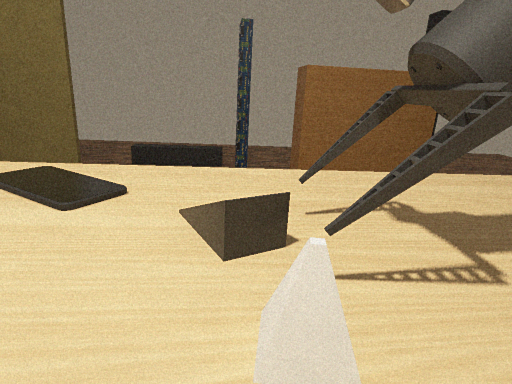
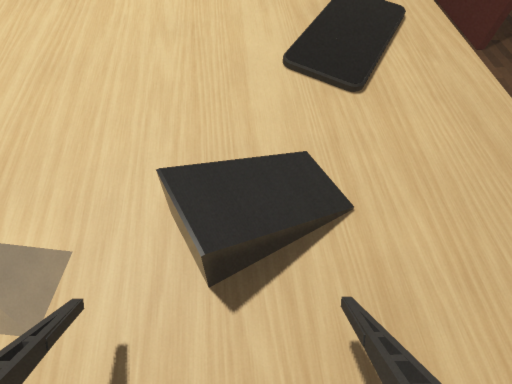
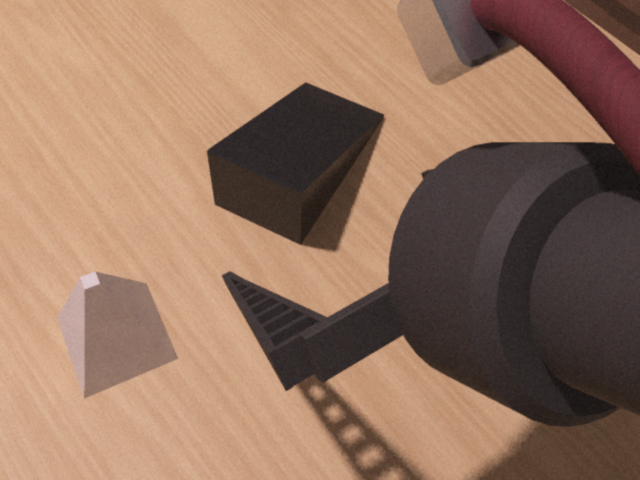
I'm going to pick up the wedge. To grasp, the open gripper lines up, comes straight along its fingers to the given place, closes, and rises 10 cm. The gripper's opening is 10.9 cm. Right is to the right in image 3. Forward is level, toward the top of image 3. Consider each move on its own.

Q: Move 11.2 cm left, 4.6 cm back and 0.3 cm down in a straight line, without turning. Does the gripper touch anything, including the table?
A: Yes

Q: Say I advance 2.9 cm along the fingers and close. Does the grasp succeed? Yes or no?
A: No

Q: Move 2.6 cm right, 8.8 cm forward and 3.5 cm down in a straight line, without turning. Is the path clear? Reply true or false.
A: false

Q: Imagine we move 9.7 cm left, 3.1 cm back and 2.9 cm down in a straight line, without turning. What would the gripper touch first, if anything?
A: The pyramid
